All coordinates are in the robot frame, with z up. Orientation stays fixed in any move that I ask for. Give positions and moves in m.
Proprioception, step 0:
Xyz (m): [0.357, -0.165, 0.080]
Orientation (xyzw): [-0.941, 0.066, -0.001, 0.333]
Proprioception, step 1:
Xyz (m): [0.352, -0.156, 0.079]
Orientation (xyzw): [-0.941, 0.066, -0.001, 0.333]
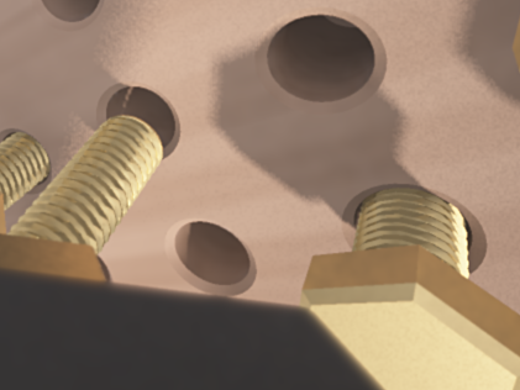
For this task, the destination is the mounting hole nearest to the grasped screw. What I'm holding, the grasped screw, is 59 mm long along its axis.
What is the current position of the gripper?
[0.352, -0.156, 0.079]
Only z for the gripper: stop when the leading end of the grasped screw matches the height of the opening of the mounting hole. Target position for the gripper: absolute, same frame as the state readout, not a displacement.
[0.352, -0.156, 0.077]
